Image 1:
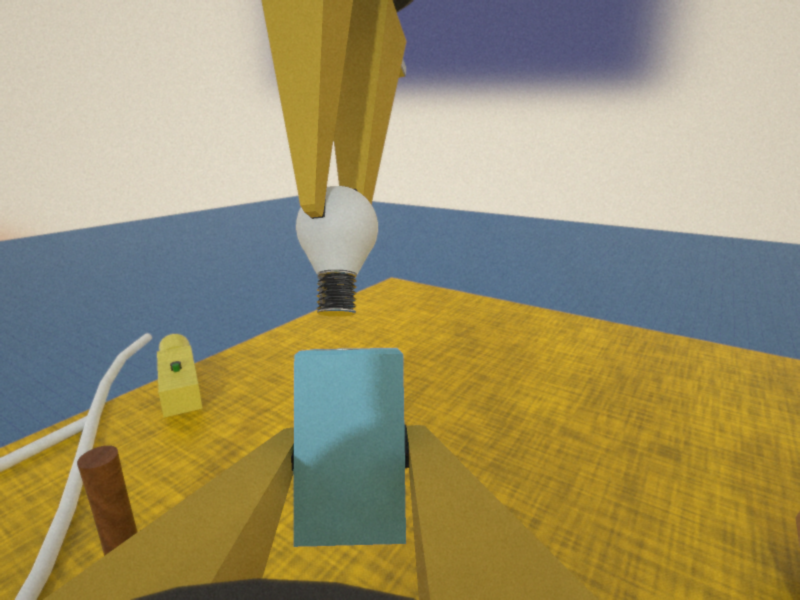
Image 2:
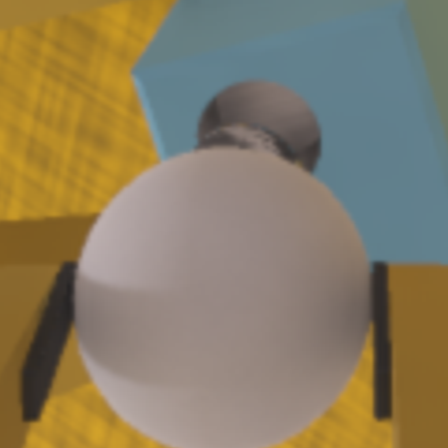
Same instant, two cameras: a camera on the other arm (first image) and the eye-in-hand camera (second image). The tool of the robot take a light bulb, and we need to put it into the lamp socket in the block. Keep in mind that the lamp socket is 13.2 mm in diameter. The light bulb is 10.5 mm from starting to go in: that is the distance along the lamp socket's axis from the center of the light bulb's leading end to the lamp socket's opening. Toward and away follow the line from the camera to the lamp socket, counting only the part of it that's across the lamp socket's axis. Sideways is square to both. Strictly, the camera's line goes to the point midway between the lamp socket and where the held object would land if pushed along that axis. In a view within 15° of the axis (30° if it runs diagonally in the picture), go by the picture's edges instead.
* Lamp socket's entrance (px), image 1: (337, 349)
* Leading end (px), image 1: (336, 313)
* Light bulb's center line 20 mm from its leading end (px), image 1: (337, 248)
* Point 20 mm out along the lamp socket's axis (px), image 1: (336, 281)
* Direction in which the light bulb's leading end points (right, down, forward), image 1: [0.01, 0.98, -0.18]
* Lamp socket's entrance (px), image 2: (259, 139)
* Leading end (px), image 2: (243, 178)
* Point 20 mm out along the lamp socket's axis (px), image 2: (227, 220)
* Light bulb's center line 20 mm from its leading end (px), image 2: (229, 264)
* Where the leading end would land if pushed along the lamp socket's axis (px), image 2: (259, 138)
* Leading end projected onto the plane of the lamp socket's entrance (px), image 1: (336, 349)
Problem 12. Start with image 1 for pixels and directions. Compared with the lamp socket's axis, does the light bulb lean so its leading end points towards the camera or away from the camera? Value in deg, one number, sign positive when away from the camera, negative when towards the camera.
-6
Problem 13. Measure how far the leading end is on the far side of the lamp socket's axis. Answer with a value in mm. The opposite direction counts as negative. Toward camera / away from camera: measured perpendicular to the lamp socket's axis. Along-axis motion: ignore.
0.1
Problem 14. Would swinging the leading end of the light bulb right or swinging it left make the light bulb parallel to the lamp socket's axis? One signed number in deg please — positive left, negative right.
-1
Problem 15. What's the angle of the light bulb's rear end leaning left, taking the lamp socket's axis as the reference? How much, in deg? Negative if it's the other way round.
-1
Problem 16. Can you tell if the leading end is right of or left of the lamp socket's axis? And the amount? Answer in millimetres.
0.1 mm left
